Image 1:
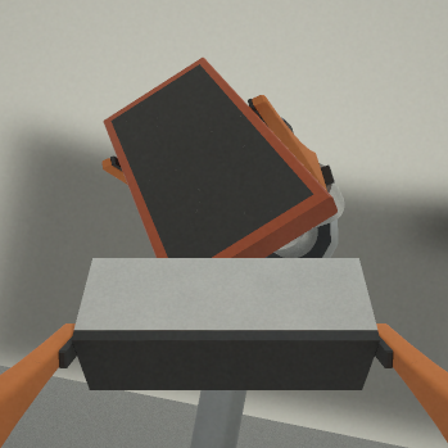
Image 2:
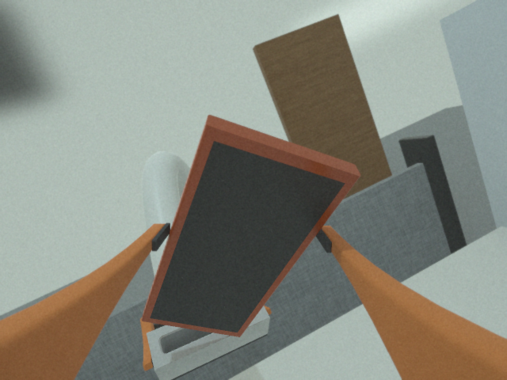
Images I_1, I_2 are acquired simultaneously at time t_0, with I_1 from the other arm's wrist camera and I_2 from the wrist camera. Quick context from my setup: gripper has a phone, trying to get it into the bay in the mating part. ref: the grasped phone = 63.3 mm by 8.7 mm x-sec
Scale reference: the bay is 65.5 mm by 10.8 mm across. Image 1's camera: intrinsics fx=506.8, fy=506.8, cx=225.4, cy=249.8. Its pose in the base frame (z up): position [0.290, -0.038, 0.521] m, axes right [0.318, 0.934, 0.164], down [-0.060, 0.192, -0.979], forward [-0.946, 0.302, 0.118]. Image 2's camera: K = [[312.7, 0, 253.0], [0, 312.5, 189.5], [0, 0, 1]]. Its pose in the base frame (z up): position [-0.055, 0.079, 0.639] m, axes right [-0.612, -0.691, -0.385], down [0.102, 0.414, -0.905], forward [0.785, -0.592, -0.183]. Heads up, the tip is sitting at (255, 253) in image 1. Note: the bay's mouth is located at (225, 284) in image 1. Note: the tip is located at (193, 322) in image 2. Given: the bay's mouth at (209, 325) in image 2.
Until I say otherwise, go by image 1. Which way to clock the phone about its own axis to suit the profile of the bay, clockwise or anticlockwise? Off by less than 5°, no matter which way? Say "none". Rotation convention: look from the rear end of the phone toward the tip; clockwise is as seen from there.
Anticlockwise
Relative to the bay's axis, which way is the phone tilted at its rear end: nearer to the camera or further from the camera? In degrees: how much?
Further, 4°
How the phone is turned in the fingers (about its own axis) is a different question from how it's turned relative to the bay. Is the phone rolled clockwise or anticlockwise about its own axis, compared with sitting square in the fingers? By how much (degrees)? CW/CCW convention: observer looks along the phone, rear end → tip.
Anticlockwise, 1°
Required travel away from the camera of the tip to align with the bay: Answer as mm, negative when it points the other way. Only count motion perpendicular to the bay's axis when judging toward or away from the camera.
-1.6
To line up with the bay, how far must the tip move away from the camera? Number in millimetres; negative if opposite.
-1.6
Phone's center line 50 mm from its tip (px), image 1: (208, 178)
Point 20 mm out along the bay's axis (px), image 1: (225, 240)
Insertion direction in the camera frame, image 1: [0.00, 0.70, -0.71]
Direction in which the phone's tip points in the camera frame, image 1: [0.34, 0.61, -0.72]
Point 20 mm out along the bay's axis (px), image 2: (207, 311)
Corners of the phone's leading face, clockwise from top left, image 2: (144, 307), (241, 324), (241, 337), (140, 321)
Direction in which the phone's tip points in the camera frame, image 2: [-0.37, 0.73, 0.57]
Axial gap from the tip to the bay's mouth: 14.9 mm
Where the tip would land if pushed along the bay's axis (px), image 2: (196, 332)
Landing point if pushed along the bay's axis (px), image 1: (257, 286)
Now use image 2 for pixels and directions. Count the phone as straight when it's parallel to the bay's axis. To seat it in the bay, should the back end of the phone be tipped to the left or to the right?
left
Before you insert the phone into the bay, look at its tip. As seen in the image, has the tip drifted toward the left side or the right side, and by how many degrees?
The left side, 20 degrees
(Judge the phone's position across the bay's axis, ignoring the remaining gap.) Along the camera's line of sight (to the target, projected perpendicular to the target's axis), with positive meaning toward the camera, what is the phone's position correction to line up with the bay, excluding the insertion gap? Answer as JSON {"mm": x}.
{"mm": -2.7}
